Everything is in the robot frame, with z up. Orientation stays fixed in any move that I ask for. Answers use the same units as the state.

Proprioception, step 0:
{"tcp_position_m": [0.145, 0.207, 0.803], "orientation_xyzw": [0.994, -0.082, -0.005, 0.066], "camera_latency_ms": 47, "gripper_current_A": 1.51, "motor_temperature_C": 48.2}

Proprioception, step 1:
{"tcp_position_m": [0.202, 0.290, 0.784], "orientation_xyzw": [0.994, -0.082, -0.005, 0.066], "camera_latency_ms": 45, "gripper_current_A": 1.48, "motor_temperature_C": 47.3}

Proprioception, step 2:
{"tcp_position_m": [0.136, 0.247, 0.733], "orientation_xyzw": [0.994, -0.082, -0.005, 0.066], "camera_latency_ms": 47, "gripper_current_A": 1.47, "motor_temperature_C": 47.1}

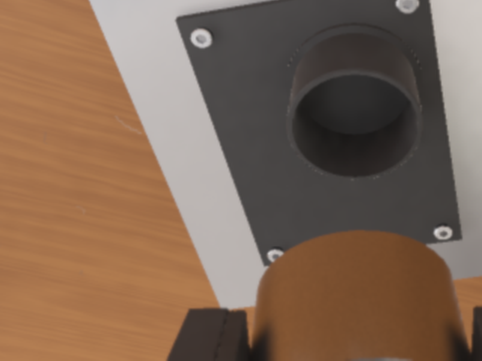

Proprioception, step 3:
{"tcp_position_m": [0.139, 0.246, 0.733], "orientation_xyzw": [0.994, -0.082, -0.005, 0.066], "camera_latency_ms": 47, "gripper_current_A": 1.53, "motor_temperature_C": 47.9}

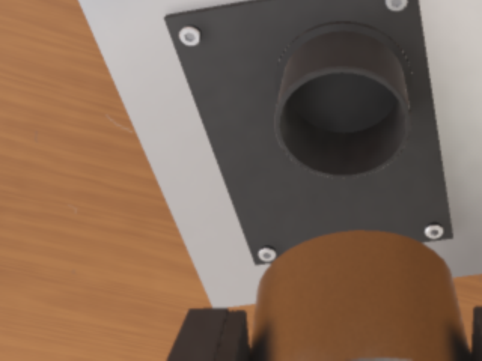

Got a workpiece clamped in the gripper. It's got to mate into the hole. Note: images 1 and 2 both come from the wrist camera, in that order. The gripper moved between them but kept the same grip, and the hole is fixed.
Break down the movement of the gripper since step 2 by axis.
[0.003, -0.001, 0.000]

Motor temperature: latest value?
47.9 C
